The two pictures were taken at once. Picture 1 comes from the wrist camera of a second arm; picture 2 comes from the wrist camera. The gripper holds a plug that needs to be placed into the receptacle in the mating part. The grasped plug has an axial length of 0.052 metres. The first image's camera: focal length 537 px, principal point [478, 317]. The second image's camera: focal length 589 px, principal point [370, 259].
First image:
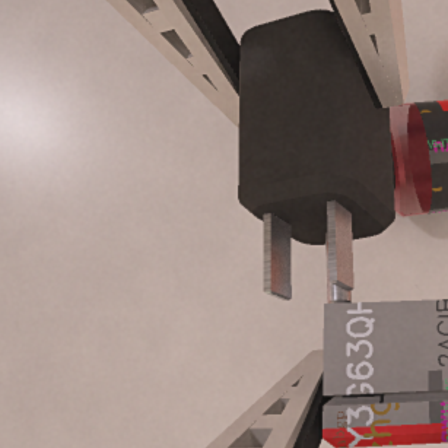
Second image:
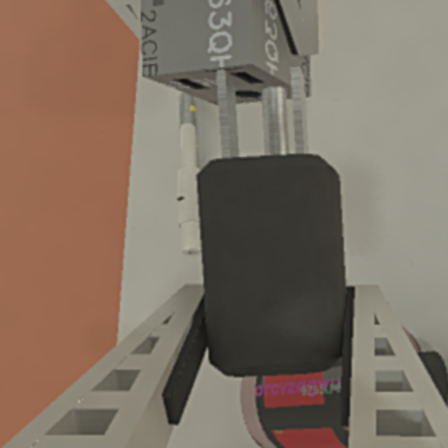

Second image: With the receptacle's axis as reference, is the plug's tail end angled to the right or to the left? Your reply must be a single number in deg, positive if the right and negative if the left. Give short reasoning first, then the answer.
Tip at [267, 79]
50 mm back along its center line: [283, 348]
If it were straight, that would be at [271, 349]
The difference has a component of 11.9 px to the right
At about 5.4 px/mm, that's 11.9 / 5.4 = 2.2 mm
Its tail end leans asin(2.2 / 50) = 3° that way, so its tip points to the left
=> +3
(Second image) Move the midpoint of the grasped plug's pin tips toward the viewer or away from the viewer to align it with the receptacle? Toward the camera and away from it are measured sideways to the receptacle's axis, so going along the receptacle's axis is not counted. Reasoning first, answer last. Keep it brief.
The second image: tip at [267, 79], receptacle at [232, 87]
The first image: tip at [324, 298], receptacle at [397, 315]
Let g be the gap along the axis, d the offset away from the second image's camera, and s the offset to the right in the second image
s ≈ 6.6 mm
In the second image it looks -1.7 mm out along the axis: 0.97 g + 0.25 d - 0.01 s = -1.7
In the first image it looks -13.4 mm across the axis (right is positive): 0.57 d - 0.82 s = -13.4
Solving: g = 1.9 mm, d = -14.0 mm
=> Away
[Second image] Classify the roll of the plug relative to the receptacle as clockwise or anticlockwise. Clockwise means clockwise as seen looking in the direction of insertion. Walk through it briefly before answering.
Across its tip, its midline runs from [229, 82] to [305, 77]
Matched to the receptacle, that would run from [233, 84] to [302, 74]
So it's rolled about 17° clockwise
=> Clockwise
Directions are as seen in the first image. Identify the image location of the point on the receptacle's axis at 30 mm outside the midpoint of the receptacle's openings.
[394, 179]
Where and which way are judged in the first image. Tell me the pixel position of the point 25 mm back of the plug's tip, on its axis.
[321, 176]
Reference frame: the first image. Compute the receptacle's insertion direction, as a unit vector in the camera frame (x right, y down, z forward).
[0.05, 0.98, -0.19]
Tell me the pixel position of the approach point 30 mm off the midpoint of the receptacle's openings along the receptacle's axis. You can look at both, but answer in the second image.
[235, 233]
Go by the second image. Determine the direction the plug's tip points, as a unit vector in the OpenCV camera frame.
[-0.05, -1.00, -0.04]
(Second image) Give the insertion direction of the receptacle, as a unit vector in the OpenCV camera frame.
[-0.01, -1.00, -0.03]
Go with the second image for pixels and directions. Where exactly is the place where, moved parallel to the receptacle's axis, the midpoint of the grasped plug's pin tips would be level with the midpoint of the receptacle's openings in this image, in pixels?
[267, 69]
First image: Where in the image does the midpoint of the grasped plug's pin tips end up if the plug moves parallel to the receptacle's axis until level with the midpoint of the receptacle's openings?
[324, 308]
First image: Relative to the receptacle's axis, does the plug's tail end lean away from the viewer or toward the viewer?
Away
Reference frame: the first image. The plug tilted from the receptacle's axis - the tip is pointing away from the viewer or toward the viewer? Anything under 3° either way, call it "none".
none
